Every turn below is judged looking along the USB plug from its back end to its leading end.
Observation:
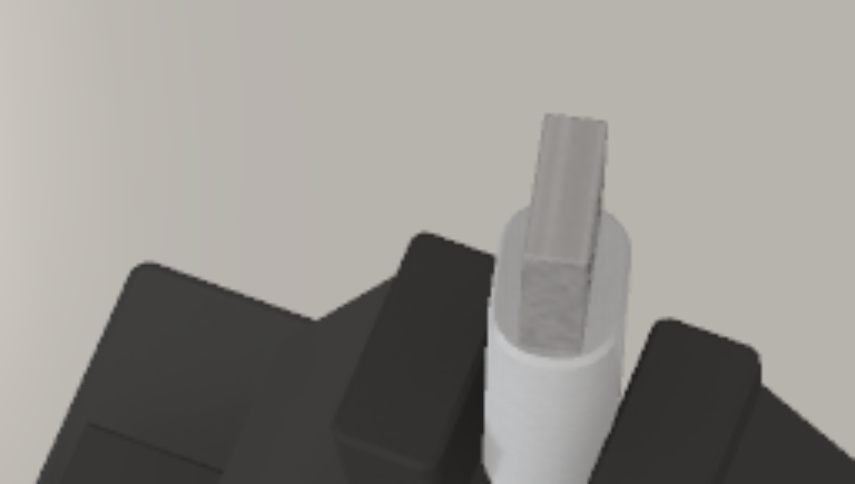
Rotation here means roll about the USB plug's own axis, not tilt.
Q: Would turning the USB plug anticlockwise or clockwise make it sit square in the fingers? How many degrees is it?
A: 14.5° anticlockwise
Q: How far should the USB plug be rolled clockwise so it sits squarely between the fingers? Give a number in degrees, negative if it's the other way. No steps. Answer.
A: -14.5
